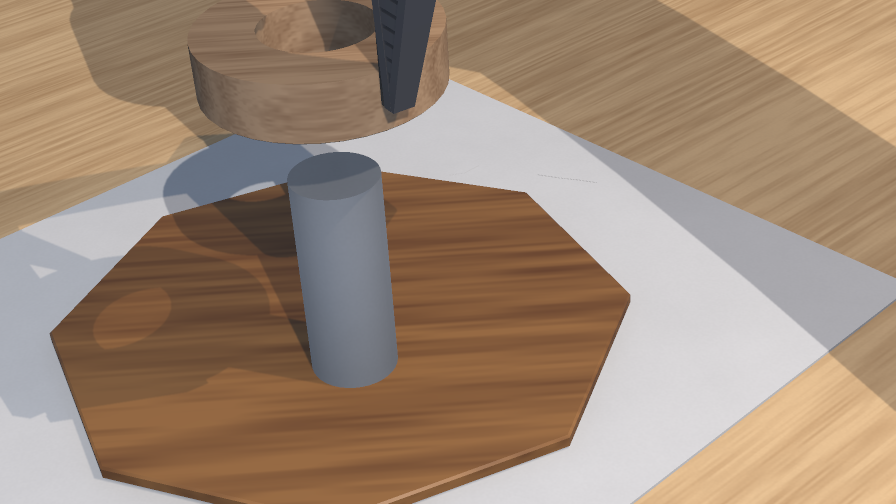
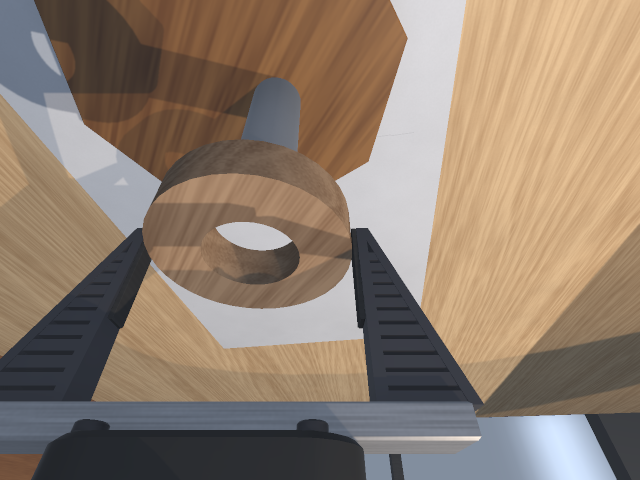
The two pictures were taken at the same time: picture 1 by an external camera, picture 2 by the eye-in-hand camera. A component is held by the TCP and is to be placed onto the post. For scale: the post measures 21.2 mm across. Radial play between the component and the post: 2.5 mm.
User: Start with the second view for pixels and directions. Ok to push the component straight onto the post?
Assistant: Yes. It's lined up and straight, so push it straight on.
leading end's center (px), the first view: (323, 82)
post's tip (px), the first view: (334, 175)
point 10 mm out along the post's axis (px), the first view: (329, 136)
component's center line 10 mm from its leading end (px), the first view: (318, 40)
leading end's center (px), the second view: (256, 221)
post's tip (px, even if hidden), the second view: (264, 173)
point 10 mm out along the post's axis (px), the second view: (261, 192)
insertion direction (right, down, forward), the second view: [0.00, -0.75, 0.66]
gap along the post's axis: 23.3 mm
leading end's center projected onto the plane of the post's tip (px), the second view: (264, 173)
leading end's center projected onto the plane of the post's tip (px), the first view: (334, 175)
